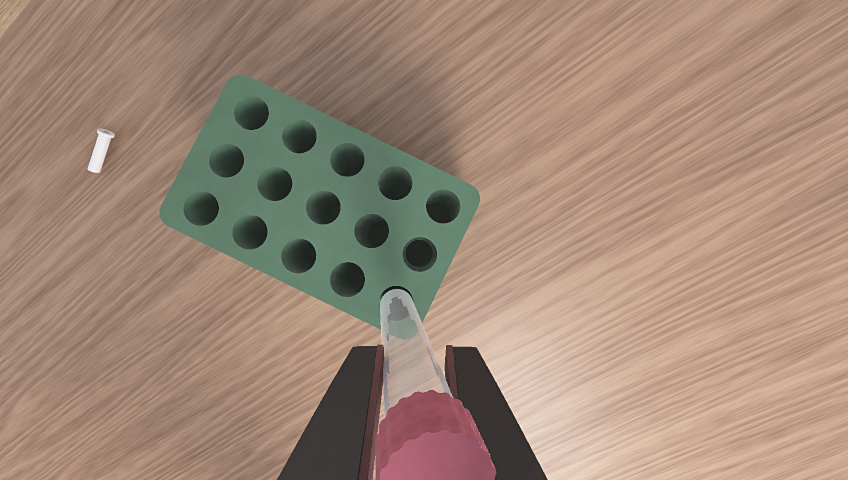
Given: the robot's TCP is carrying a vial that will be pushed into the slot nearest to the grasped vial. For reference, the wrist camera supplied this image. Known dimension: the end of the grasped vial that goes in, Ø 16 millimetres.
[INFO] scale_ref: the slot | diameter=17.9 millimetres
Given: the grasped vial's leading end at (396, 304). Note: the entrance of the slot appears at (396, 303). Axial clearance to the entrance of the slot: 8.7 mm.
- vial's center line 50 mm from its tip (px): (405, 344)
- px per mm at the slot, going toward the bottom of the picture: 2.0
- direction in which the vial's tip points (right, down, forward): [-0.14, -0.06, 0.99]
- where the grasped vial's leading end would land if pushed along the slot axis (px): (397, 301)
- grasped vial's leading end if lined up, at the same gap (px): (395, 306)

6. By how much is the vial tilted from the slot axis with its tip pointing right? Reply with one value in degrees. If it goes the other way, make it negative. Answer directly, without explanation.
-7

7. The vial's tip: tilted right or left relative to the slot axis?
left

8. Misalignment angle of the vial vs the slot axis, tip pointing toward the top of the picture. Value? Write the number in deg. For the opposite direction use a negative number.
6

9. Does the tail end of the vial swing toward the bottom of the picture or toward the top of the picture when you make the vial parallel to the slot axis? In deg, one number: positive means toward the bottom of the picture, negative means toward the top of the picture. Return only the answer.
-6
